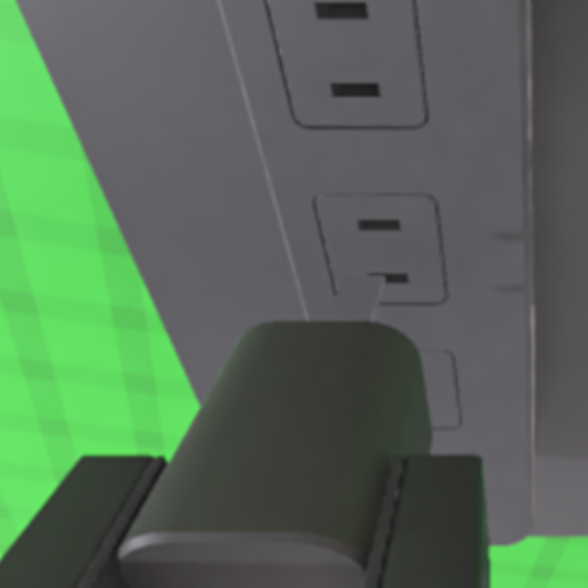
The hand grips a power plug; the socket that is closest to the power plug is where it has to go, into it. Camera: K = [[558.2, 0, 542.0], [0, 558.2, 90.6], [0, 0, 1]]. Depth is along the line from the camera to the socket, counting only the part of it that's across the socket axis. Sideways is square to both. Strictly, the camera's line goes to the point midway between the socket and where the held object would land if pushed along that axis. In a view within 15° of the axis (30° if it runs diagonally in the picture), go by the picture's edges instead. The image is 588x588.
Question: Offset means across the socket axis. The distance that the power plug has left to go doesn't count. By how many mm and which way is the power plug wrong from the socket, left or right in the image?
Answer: 0.9 mm right

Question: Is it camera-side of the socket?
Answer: No.

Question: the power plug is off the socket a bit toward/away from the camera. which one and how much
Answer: away, 1.5 mm
